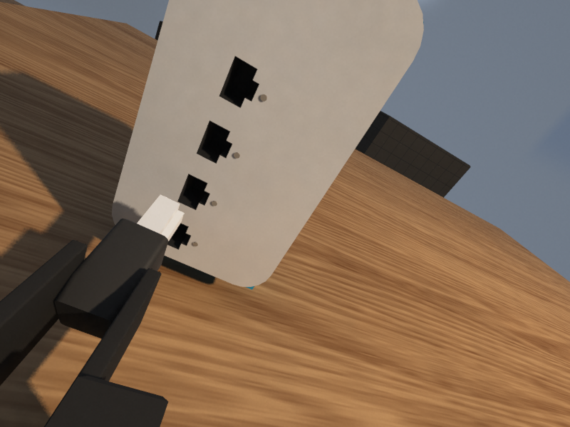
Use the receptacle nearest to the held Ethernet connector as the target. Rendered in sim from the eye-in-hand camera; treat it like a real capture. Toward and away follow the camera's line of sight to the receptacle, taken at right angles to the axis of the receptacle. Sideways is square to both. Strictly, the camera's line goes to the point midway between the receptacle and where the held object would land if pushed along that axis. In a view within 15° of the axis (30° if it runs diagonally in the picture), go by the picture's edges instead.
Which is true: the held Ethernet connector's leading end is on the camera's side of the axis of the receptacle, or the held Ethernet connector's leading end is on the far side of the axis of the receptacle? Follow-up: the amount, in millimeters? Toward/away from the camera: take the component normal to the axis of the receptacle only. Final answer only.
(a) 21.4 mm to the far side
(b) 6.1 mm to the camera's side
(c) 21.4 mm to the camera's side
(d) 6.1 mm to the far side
d
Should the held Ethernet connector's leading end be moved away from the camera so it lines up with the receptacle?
No
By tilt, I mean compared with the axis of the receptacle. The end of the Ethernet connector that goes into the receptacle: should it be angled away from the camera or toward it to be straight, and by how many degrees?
Away from the camera, 17°
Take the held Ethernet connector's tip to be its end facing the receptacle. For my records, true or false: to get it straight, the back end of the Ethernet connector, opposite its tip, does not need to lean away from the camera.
True
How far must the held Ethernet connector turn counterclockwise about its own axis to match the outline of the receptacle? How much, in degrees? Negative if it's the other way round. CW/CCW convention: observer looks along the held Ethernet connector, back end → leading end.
0
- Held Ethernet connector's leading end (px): [167, 209]
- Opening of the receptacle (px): [192, 192]
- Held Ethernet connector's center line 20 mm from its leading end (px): [133, 255]
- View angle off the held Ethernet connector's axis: 53°
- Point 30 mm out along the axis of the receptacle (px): [154, 237]
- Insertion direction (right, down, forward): [0.04, -0.46, 0.89]
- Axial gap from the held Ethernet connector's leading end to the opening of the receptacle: 8.4 mm
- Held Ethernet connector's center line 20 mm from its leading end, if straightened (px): [137, 242]
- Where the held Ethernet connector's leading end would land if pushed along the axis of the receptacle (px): [177, 199]
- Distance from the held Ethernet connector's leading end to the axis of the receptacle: 6.6 mm
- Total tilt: 17°
